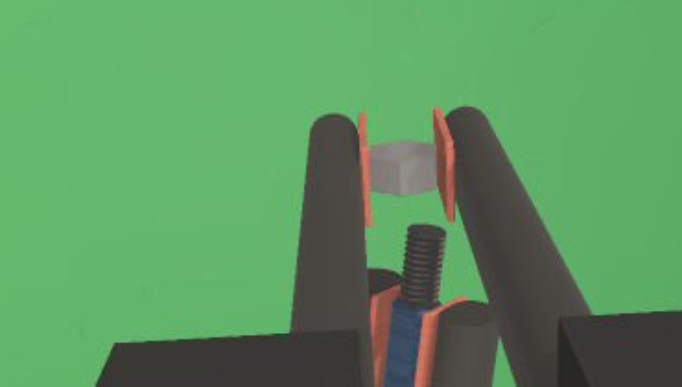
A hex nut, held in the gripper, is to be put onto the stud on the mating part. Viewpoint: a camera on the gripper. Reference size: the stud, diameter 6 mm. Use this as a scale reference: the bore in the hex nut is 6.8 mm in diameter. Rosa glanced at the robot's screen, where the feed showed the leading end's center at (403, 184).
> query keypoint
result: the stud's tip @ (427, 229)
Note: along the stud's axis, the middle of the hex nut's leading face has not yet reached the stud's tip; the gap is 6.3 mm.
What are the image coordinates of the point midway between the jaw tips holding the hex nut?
(400, 145)
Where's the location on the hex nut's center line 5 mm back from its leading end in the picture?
(402, 151)
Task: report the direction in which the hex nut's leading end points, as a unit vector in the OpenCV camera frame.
[0.05, 0.95, 0.30]
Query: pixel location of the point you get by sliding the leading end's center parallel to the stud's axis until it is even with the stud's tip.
(399, 226)
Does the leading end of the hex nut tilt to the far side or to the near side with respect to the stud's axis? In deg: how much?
far side, 4°
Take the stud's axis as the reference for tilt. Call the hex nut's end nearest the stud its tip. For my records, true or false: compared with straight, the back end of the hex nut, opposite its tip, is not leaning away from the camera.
True
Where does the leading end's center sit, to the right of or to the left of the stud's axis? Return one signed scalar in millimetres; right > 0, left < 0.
-4.1
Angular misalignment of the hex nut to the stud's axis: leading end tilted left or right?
right
